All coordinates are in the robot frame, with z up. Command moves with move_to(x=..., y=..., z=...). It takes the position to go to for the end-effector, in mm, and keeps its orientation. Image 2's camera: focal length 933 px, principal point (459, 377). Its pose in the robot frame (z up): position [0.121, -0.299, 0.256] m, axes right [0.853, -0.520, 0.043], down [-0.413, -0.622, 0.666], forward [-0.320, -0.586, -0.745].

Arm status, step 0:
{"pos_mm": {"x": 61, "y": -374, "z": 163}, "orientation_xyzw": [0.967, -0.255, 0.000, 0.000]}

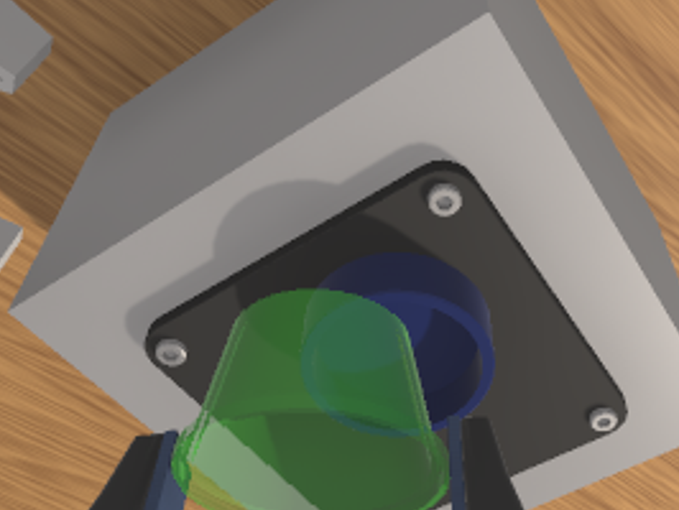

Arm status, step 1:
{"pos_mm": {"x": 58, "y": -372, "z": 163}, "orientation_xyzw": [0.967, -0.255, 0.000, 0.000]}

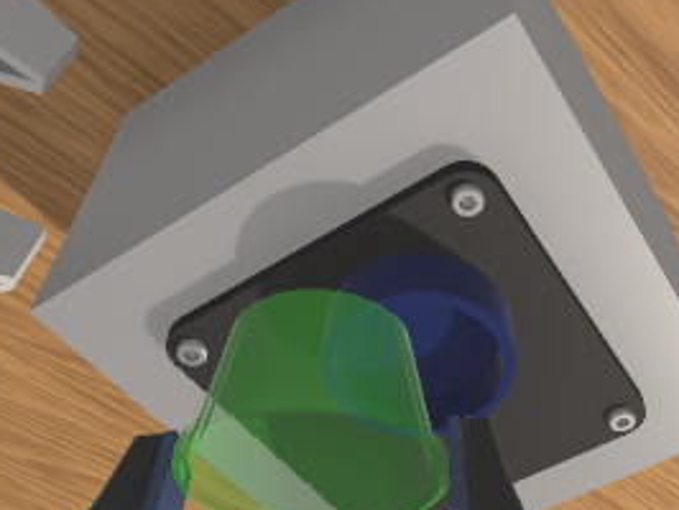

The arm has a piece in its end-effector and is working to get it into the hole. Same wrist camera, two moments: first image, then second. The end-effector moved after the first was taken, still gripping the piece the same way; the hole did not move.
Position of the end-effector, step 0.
{"x": 61, "y": -374, "z": 163}

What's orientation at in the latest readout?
[0.967, -0.255, 0.000, 0.000]

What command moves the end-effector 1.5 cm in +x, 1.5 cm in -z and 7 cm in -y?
move_to(x=73, y=-442, z=148)
